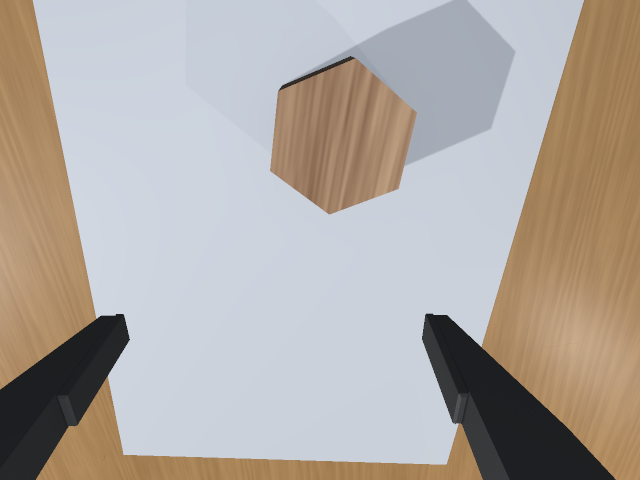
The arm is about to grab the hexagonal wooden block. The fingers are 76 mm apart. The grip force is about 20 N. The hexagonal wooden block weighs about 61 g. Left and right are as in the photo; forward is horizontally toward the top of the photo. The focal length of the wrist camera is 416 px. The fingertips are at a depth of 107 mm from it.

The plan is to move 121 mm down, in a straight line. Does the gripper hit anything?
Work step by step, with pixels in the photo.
Path of the gripper's tip: (276, 326) to (294, 182)
Height above the table: 139 mm to 18 mm
After 111 mm, a finger hits the hexagonal wooden block at (373, 181).
Answer: Yes

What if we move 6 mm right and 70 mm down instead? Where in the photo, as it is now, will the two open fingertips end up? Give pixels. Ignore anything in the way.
(211, 220) and (397, 220)

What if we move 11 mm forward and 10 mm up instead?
(100, 311) and (438, 311)

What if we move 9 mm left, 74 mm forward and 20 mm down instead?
(55, 2) and (395, 7)

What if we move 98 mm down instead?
(211, 196) and (373, 197)

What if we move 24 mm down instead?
(159, 277) and (404, 277)

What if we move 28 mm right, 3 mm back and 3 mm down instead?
(239, 327) and (520, 327)

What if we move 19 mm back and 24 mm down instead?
(168, 327) and (399, 327)

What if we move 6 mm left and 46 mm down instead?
(163, 246) and (377, 247)
